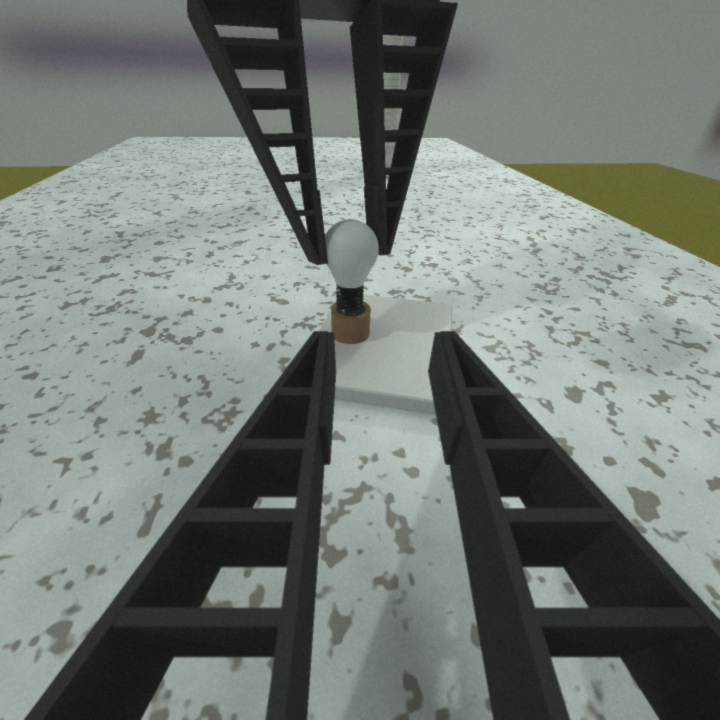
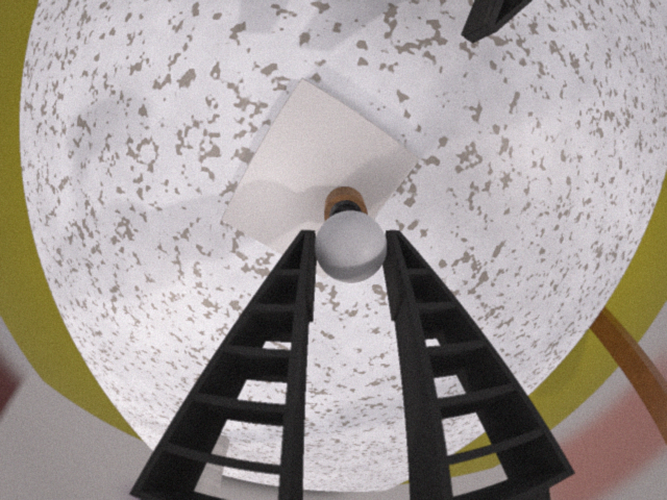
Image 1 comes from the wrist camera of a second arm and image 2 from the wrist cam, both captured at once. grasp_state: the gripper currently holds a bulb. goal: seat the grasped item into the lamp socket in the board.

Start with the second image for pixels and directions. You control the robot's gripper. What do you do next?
It's lined up and straight, so slide it straight in.
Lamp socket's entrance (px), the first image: [350, 308]
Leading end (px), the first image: [349, 306]
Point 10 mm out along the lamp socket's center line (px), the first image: [351, 291]
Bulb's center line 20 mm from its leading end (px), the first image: [350, 269]
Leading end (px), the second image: [346, 217]
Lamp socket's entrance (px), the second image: [345, 215]
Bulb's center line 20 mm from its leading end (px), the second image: [349, 235]
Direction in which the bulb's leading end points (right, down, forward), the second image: [0.00, -0.47, 0.88]
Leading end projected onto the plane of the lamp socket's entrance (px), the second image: [346, 216]
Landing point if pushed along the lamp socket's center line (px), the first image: [349, 308]
